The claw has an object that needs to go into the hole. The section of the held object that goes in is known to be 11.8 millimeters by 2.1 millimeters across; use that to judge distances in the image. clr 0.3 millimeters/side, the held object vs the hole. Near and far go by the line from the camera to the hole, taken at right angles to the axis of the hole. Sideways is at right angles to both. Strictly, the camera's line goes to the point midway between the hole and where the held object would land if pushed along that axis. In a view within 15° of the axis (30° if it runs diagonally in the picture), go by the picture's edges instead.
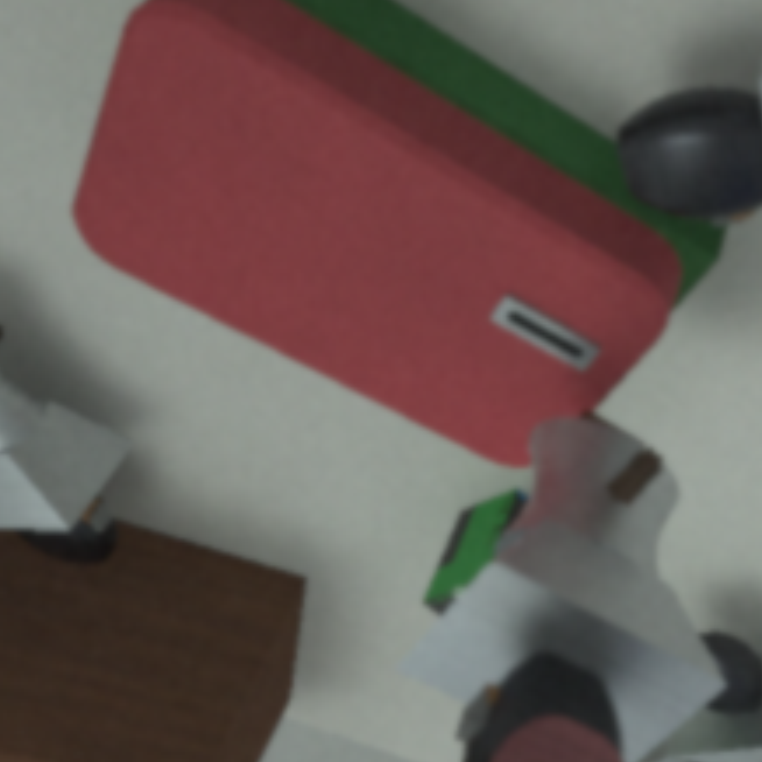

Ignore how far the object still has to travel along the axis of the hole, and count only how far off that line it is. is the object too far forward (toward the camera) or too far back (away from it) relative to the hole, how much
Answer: too far back, 14.1 mm

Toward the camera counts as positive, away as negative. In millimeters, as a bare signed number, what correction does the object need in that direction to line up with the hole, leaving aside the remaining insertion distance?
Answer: 14.1

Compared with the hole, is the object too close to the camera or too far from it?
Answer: Too far

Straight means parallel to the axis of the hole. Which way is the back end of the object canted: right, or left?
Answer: It's canted right.

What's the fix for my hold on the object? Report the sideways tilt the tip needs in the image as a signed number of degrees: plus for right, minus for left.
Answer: 3°

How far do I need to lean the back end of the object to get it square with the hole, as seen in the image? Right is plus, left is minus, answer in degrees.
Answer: -3°

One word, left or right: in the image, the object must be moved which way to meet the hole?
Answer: left

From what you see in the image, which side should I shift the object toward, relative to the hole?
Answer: The left

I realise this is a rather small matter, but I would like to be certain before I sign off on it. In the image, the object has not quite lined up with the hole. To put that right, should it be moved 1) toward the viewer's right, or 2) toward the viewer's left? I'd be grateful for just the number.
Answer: 2

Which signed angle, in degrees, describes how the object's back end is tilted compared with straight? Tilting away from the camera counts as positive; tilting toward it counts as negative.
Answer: -10°

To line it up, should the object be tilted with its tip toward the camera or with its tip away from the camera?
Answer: Tilt it 10° with its tip toward the camera.

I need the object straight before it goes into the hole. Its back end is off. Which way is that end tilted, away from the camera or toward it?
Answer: Toward the camera.
